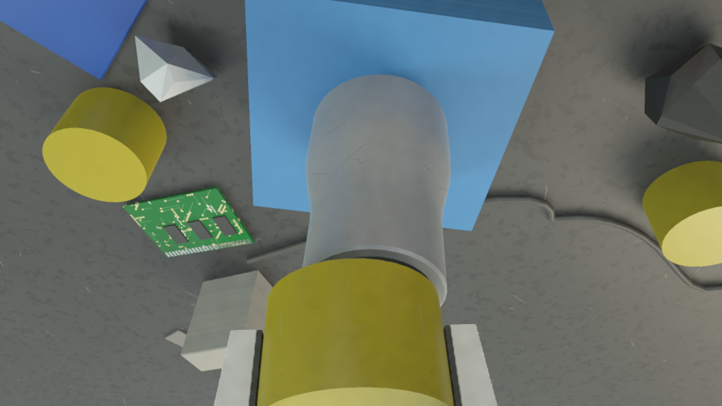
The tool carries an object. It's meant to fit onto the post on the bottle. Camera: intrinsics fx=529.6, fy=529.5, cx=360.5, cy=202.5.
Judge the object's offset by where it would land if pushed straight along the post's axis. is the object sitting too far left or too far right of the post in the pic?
too far left

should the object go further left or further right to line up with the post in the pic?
further right

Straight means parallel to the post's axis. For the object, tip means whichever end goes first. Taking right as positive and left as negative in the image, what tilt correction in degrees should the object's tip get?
5°

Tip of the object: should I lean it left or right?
Right.

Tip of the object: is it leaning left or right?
Left.

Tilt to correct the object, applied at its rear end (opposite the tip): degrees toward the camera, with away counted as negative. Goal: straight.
4°

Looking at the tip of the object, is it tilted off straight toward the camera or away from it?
Toward
